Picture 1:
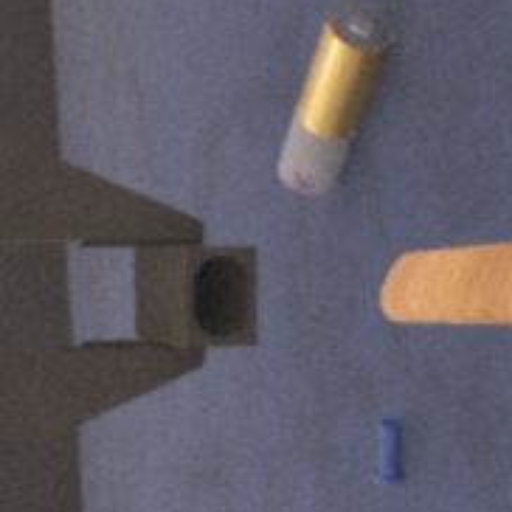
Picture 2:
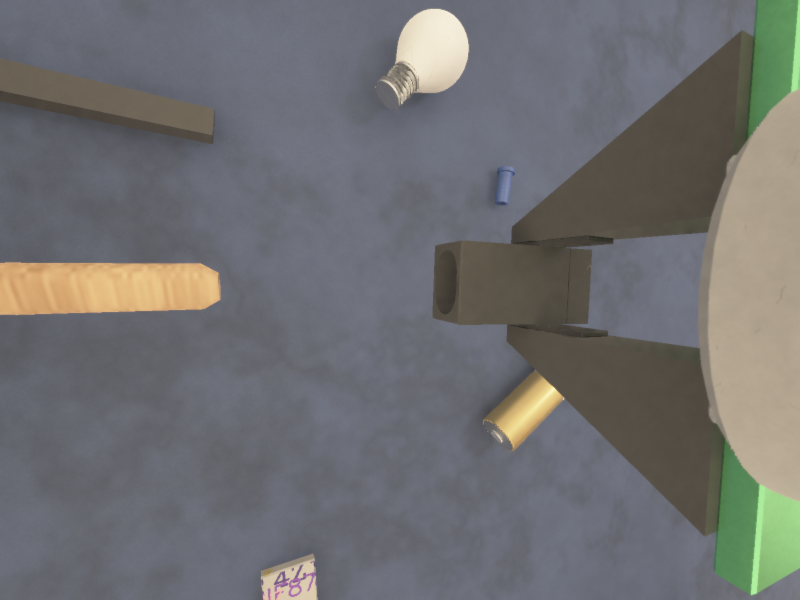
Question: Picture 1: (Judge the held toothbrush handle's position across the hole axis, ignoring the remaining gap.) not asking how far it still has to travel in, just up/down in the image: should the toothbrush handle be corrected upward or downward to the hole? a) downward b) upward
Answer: a

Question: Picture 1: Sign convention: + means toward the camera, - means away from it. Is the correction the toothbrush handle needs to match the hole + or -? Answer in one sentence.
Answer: The correction is +.

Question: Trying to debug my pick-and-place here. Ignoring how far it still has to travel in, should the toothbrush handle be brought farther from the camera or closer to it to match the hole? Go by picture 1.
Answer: Closer

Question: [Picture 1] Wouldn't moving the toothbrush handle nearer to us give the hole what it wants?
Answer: Yes

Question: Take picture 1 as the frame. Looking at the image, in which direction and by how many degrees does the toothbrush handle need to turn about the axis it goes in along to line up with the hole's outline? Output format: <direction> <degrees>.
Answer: counterclockwise 27.3

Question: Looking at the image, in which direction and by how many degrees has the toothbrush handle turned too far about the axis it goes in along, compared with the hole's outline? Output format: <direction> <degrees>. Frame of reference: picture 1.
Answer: clockwise 27.3

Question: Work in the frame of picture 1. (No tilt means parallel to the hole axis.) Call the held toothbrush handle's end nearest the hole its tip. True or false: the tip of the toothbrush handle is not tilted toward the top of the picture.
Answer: True

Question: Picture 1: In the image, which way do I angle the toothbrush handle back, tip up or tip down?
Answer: Tip up

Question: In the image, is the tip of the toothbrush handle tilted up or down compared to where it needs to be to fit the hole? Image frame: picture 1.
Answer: down
